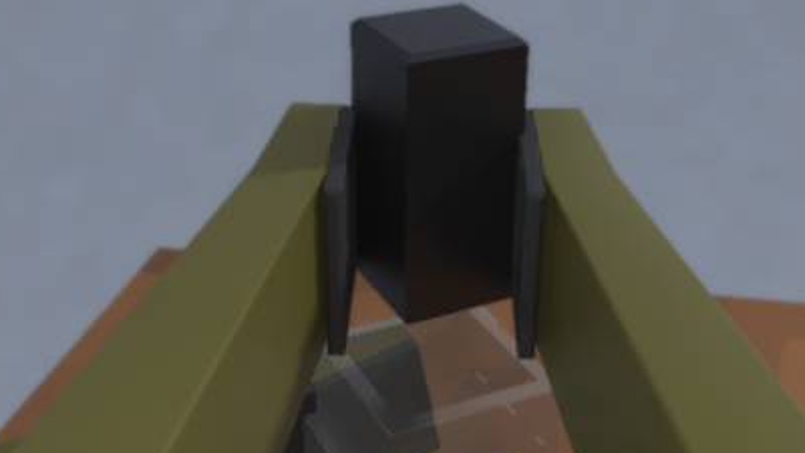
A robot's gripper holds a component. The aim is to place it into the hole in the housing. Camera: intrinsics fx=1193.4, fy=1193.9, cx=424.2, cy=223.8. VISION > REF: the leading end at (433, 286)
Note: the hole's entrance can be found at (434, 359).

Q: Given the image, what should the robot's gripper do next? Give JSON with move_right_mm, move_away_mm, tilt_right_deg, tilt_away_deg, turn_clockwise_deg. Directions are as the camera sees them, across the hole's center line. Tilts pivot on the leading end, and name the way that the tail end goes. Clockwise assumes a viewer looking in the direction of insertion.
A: {"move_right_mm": 0.4, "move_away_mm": -0.8, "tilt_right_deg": 0, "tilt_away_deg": 0, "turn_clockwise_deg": 0}
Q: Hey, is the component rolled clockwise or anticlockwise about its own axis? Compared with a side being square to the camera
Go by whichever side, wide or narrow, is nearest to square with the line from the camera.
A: anticlockwise
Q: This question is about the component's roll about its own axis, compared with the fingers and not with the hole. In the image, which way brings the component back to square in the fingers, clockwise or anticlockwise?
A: clockwise
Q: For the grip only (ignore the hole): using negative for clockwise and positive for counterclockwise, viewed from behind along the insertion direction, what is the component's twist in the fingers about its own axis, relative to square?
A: 27°
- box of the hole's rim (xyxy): [336, 307, 538, 419]
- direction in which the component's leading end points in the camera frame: [-0.01, 0.89, 0.46]
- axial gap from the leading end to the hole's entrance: 10.6 mm
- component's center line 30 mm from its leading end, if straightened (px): (437, 62)
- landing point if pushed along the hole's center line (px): (431, 356)
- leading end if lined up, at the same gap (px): (436, 289)
